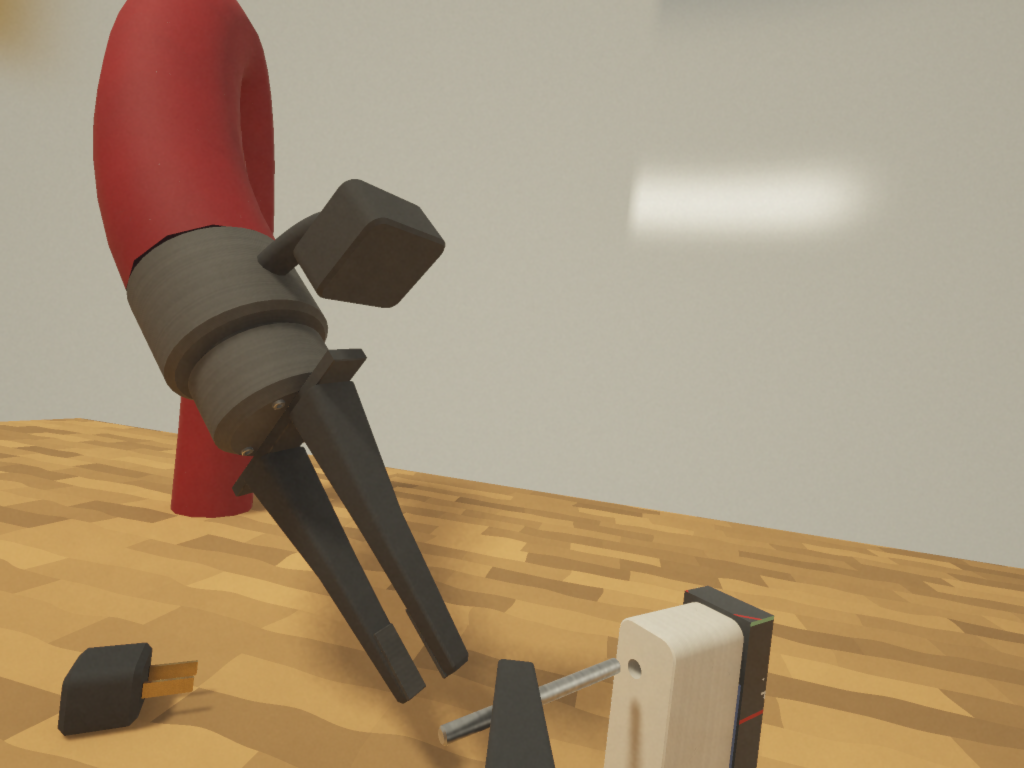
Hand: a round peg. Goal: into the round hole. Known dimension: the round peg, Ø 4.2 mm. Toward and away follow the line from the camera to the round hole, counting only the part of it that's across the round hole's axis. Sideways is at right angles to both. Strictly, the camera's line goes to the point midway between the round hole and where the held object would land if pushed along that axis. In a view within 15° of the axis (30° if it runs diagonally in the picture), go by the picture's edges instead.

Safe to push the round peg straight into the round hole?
Not yet. Swing the round peg's tail end 3 degrees up in the image and 3 degrees toward the camera, pivoting on its tip. Move the round peg 2.2 mm down in the image and 2.1 mm away from the camera. Then slide it straight in.
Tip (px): (616, 665)
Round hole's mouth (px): (634, 668)
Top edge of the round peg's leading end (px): (614, 659)
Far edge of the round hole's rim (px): (628, 670)
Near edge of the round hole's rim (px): (640, 667)
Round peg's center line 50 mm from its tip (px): (464, 727)

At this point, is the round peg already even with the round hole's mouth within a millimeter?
No
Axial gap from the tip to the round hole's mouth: 8.2 mm
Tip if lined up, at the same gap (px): (614, 675)
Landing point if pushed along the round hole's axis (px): (636, 659)
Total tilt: 5 degrees
